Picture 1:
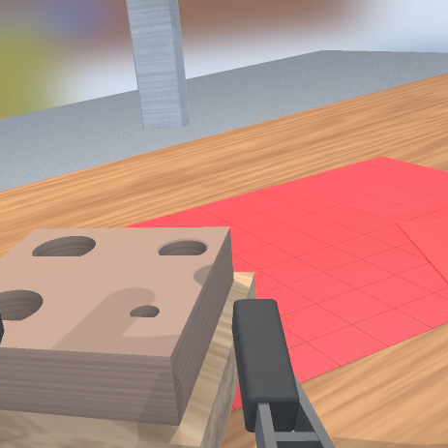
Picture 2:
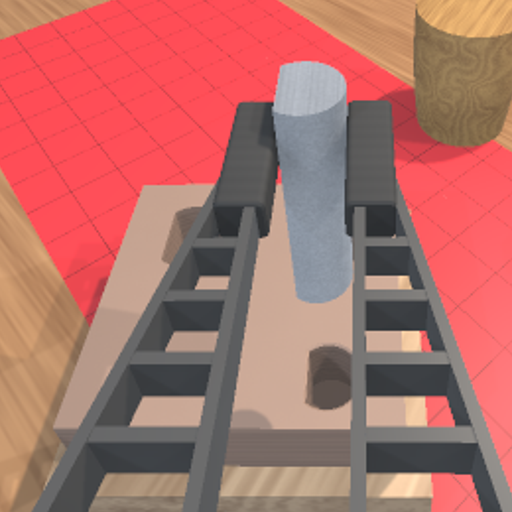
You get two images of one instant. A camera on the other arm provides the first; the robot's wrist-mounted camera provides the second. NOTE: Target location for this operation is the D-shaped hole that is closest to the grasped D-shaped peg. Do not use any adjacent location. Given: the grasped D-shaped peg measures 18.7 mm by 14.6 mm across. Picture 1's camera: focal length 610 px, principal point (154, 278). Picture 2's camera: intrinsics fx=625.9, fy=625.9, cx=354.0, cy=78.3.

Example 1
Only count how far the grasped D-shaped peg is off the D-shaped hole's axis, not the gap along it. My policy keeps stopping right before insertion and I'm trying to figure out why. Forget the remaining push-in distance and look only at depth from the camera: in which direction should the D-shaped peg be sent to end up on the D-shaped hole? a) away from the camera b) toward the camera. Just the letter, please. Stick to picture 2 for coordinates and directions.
b
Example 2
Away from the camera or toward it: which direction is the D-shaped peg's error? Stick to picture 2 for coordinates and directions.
Away from the camera.
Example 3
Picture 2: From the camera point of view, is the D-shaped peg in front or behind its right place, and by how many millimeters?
Behind, 1 mm
